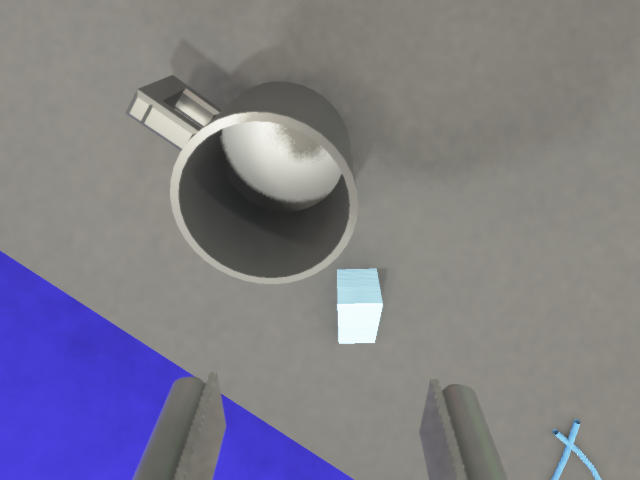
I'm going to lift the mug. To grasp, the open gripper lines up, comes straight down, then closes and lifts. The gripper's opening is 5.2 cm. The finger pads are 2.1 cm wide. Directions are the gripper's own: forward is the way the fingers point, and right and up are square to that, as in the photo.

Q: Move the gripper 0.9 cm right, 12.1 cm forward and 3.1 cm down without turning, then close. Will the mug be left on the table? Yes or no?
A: Yes

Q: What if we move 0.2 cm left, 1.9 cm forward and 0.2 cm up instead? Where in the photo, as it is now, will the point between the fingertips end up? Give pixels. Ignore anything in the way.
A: (316, 343)

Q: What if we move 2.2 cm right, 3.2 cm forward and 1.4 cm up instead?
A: (397, 286)
